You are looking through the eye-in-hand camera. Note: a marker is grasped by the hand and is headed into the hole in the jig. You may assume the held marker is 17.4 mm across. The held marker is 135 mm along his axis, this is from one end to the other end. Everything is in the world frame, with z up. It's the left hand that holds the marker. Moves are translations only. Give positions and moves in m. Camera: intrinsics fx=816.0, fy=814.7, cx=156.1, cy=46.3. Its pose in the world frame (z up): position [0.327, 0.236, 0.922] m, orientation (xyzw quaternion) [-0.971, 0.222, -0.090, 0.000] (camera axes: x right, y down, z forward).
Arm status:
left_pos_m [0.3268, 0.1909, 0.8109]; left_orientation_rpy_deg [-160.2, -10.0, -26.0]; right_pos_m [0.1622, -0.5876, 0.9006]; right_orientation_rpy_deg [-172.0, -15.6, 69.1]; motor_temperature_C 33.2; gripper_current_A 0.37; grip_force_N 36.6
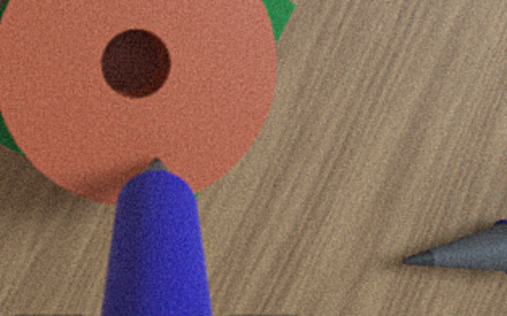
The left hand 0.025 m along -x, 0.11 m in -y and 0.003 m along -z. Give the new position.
[0.3018, 0.0809, 0.8079]
